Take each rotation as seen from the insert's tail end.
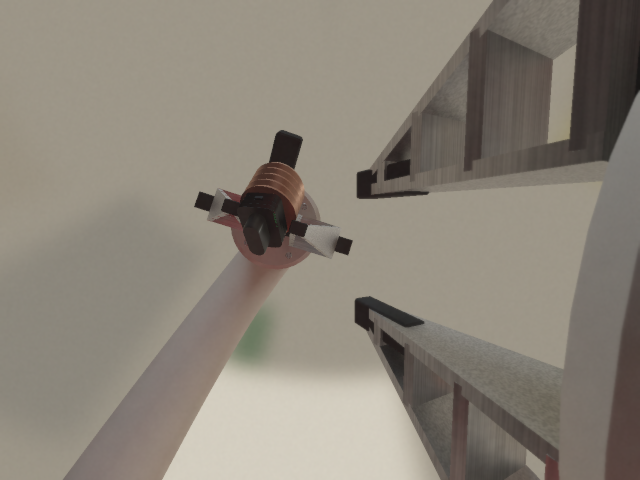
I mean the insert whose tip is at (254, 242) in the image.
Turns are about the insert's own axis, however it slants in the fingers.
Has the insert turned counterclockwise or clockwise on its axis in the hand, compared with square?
Clockwise
